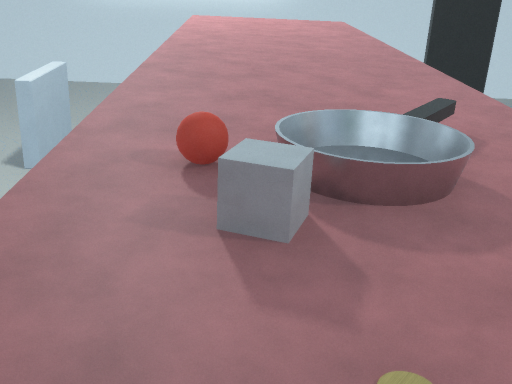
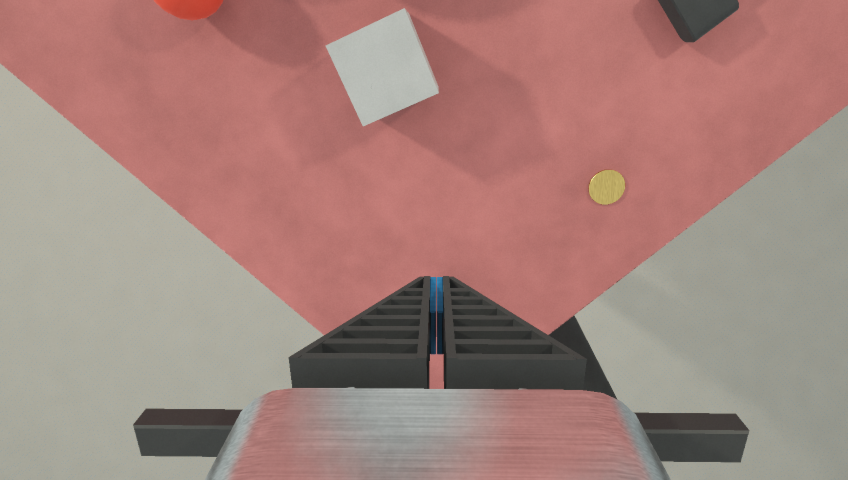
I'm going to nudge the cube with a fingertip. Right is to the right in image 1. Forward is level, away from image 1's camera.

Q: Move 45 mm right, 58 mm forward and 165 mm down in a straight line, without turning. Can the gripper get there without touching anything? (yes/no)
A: no
